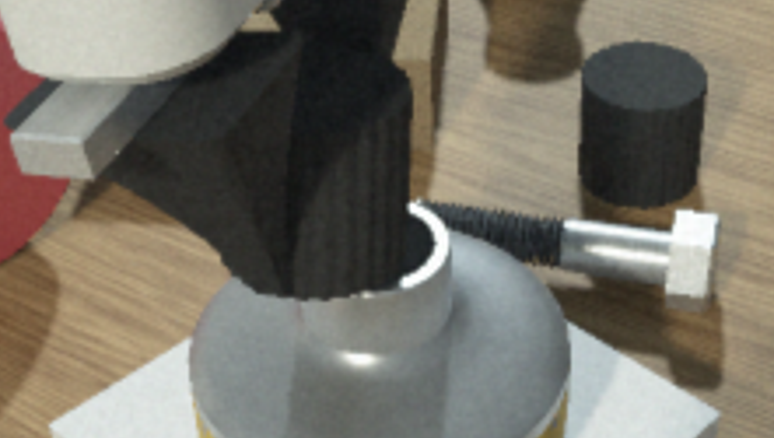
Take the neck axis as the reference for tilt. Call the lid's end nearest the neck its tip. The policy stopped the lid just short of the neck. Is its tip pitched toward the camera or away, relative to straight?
Its tip is pitched toward the camera.
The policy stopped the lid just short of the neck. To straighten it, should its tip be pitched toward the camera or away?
Its tip should be pitched away from the camera.
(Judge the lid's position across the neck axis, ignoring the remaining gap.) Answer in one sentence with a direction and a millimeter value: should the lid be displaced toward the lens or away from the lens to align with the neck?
It should be displaced 6.0 mm away from the lens.
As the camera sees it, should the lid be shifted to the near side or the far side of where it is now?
the far side
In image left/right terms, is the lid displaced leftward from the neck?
Yes
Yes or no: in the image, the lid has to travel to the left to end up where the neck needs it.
No
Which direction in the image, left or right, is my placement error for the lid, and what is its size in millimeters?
Left, 9.8 mm
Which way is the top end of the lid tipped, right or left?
It's tipped right.
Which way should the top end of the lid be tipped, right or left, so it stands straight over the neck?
It should be tipped left.
